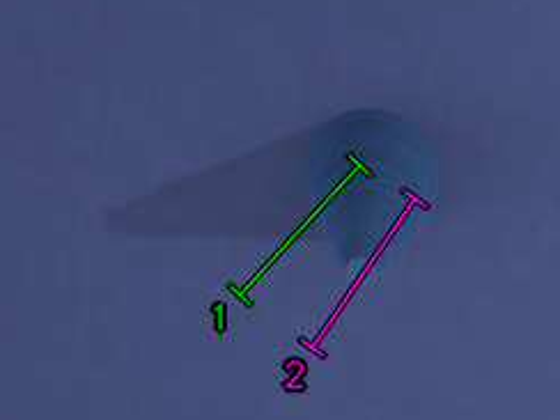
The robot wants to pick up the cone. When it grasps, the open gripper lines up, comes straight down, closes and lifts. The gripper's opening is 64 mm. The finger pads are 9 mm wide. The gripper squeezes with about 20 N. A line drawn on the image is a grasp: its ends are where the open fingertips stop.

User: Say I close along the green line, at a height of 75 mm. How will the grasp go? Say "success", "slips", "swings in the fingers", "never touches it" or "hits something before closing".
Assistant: never touches it
